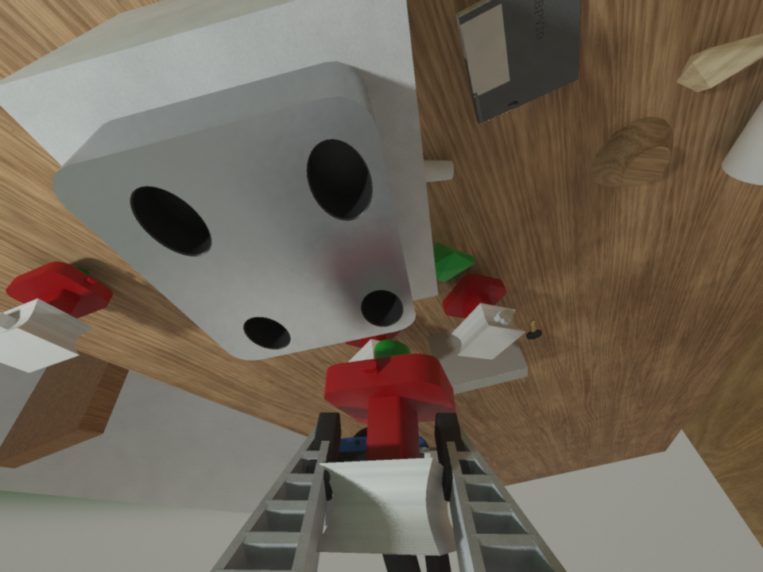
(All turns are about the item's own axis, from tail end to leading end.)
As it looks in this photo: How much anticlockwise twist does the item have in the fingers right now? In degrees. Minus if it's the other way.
+18.0

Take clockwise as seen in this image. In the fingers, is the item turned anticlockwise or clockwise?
anticlockwise

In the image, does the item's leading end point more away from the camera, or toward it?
away

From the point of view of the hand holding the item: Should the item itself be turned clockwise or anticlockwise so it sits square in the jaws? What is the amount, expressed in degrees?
clockwise, 18.0°

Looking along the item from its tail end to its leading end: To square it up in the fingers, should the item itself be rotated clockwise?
yes
